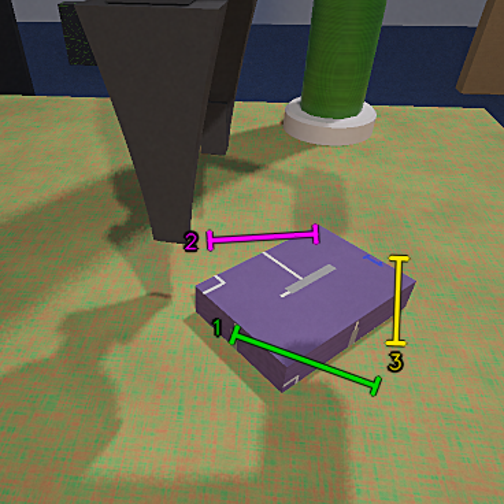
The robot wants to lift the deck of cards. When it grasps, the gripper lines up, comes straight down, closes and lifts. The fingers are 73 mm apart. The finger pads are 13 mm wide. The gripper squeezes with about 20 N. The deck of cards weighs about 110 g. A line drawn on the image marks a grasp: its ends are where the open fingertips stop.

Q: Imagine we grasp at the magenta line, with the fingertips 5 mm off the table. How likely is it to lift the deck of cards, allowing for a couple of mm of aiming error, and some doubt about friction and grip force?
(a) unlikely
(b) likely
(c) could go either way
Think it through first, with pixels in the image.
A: Open fingertips: (210, 240) and (315, 234)
Way in: clear.
Between the pads: nothing. They close 5 mm to the side of it.
Answer: a
